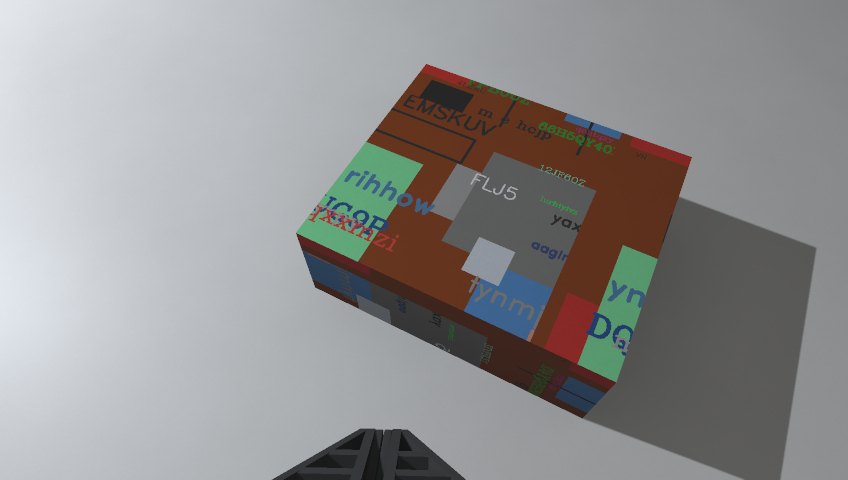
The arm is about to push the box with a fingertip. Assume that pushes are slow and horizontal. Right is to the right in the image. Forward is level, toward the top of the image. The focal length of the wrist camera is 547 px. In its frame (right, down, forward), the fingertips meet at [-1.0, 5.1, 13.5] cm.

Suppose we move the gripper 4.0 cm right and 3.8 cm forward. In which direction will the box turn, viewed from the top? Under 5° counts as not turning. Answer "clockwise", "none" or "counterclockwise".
counterclockwise

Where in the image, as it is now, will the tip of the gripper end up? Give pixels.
[530, 307]

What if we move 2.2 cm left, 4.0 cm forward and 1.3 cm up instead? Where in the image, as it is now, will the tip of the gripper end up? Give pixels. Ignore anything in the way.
[304, 281]

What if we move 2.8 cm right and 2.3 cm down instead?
[486, 465]
